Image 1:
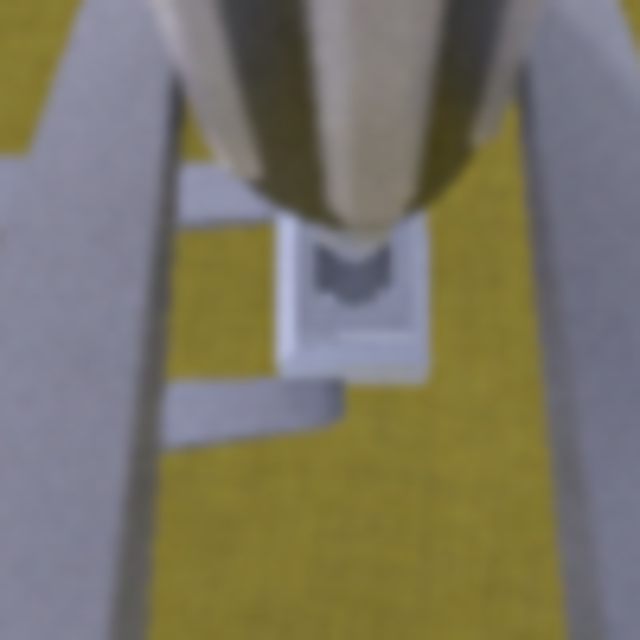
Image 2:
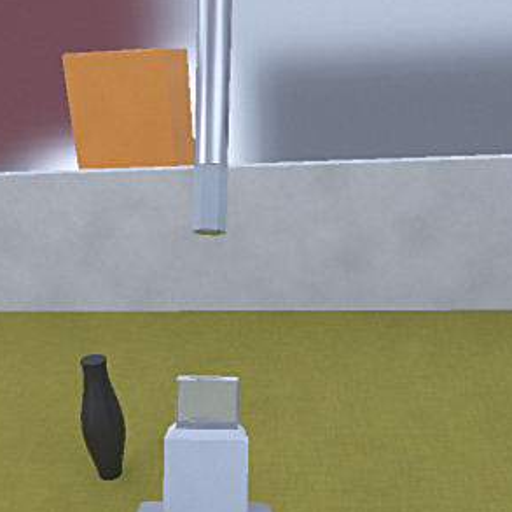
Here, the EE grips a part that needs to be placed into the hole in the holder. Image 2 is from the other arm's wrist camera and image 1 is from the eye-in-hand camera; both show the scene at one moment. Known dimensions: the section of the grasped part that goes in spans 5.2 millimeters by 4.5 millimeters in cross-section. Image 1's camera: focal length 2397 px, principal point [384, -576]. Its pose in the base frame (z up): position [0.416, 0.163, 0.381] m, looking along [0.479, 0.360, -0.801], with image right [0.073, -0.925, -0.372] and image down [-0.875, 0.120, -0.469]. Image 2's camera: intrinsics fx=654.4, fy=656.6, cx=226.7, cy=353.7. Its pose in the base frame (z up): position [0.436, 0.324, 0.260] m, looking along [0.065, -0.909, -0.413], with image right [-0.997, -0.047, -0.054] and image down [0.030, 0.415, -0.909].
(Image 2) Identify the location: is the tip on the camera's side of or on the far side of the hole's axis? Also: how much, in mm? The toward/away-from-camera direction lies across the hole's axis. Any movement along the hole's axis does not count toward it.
0.2 mm to the far side
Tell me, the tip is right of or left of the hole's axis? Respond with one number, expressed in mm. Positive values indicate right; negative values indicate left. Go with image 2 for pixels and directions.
-0.2
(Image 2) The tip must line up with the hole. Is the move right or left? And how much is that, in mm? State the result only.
0.2 mm right
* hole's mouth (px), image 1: [352, 265]
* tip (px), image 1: [354, 222]
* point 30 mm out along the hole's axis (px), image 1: [352, 208]
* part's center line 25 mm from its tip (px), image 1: [353, 164]
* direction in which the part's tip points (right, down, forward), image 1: [-0.01, 0.43, 0.90]
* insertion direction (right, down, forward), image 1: [-0.01, 0.43, 0.90]
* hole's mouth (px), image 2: [207, 378]
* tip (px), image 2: [209, 233]
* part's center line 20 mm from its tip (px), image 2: [212, 100]
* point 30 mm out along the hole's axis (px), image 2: [211, 181]
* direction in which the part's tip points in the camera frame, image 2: [-0.03, 1.00, 0.04]
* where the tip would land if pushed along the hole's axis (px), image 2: [206, 378]
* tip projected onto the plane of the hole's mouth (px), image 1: [354, 262]
